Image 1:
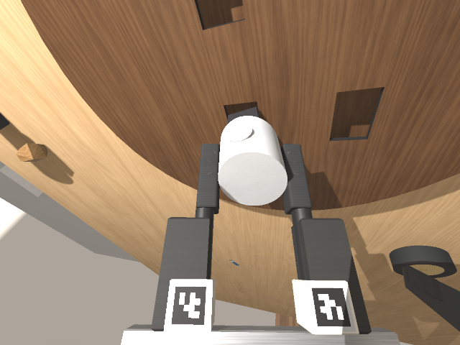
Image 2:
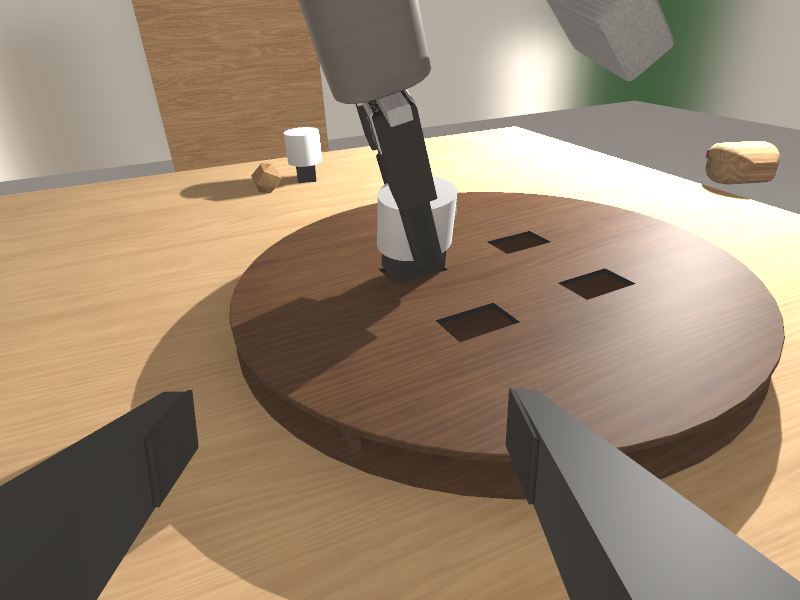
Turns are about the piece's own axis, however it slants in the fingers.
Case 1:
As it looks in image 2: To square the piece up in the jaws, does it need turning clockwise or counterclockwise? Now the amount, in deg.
19 degrees clockwise
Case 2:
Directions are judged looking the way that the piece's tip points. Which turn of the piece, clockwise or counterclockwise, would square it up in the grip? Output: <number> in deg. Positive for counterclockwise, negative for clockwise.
-19
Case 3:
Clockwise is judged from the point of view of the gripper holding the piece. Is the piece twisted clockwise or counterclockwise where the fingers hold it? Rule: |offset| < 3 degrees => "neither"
counterclockwise
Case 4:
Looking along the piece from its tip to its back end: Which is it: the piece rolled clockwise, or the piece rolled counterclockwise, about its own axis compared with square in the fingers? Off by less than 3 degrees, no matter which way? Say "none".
clockwise
